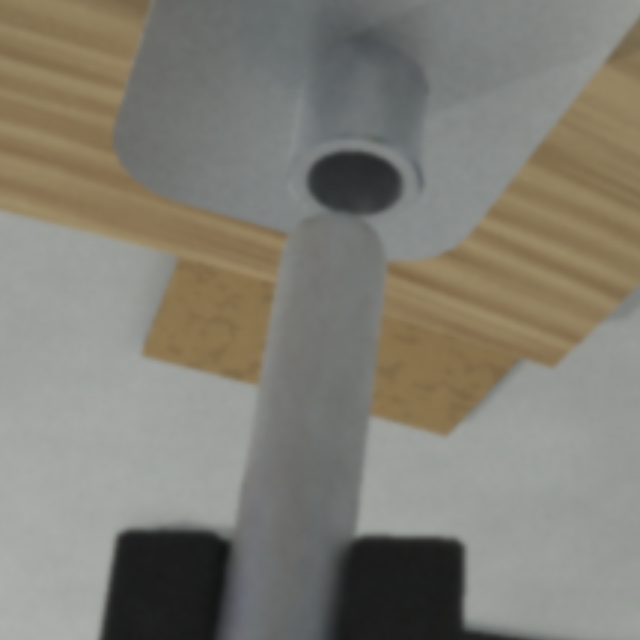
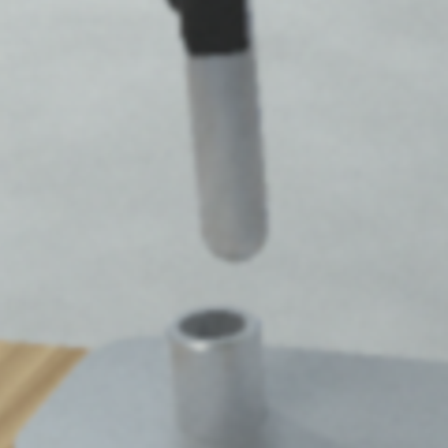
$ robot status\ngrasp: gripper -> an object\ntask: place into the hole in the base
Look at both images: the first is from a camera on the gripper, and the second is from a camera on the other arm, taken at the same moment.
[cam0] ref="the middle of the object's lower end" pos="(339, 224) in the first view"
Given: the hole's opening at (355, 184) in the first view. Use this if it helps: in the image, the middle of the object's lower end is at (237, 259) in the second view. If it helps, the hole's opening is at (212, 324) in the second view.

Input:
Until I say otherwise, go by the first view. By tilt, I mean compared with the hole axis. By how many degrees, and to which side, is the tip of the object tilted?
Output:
2° to the right

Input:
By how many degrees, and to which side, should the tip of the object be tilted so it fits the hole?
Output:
2° to the left

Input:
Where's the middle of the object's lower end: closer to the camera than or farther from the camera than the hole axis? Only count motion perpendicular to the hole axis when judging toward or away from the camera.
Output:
closer

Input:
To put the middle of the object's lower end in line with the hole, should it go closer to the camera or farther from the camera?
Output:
farther

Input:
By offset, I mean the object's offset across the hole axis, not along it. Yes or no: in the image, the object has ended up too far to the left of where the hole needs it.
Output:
Yes

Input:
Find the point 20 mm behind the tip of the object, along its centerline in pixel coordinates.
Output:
(310, 428)

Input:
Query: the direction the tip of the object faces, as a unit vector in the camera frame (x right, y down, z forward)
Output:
[0.13, -0.92, 0.37]

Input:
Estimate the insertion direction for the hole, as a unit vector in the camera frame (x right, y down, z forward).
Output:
[0.10, -0.92, 0.38]

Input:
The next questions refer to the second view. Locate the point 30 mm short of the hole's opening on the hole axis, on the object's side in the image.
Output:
(192, 93)

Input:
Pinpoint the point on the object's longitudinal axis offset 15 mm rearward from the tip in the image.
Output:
(227, 143)

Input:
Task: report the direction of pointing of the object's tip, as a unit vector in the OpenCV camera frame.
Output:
[0.02, 0.85, 0.53]

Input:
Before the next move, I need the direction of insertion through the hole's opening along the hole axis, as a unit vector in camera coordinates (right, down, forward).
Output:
[0.01, 0.83, 0.56]

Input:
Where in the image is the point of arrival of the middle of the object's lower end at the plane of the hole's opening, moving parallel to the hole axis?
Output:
(242, 320)

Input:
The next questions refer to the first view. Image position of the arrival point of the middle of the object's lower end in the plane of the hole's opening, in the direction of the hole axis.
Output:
(347, 154)

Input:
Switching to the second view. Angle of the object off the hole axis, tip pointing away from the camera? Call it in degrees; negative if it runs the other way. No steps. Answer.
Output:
-2

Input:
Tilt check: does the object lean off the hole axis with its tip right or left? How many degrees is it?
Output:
0°

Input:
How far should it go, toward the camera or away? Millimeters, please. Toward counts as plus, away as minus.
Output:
+0.8 mm

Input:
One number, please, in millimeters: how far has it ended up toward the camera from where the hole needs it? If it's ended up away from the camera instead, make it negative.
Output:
-0.8 mm
